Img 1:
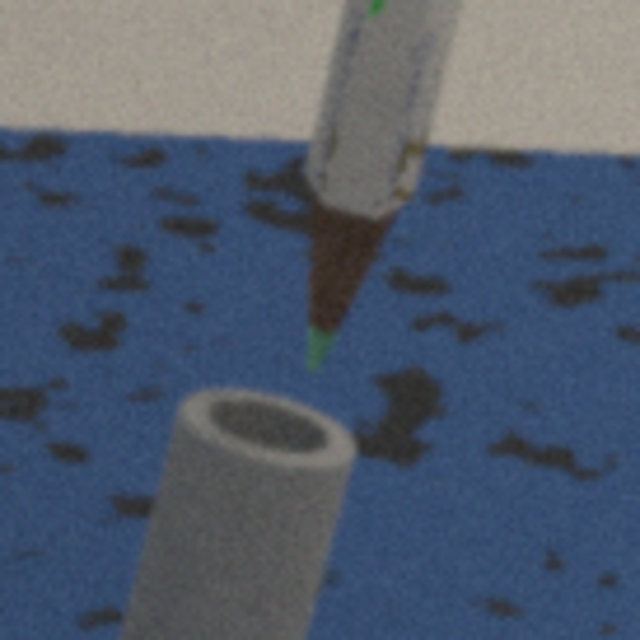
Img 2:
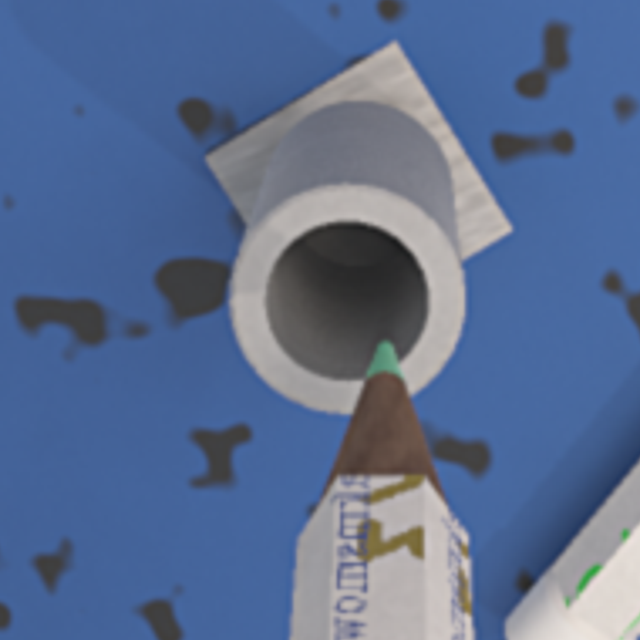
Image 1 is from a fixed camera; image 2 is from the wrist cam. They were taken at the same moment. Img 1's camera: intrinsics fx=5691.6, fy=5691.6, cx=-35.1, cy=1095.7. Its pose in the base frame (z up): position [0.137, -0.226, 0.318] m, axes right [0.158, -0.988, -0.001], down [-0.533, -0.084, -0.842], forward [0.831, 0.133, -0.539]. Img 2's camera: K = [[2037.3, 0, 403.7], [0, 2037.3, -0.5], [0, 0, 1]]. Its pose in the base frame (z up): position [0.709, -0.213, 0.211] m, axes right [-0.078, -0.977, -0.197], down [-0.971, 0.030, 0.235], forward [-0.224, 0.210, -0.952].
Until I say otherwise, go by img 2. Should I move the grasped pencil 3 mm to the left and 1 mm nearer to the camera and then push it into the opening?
No. Swing the grasped pencil's rear end 16 deg nearer to the camera, pivoting on its leading end. Then make that move, and push it straight in.

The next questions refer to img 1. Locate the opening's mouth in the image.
[268, 425]

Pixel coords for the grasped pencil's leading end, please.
[313, 368]

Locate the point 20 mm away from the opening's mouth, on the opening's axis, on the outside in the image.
[317, 240]

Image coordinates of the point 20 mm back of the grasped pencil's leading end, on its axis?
[354, 203]

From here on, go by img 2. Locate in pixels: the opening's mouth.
[347, 301]

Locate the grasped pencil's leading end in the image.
[385, 348]

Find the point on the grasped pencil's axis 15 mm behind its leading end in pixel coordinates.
[383, 470]

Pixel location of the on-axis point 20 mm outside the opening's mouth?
[338, 380]

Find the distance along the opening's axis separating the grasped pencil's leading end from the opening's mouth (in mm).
8 mm

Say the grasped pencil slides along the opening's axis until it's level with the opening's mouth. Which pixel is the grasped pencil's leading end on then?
[386, 320]

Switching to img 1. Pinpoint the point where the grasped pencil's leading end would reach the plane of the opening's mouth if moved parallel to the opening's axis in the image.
[294, 438]

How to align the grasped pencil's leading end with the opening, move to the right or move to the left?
Left

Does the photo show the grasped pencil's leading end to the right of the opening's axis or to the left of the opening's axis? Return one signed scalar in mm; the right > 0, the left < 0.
3
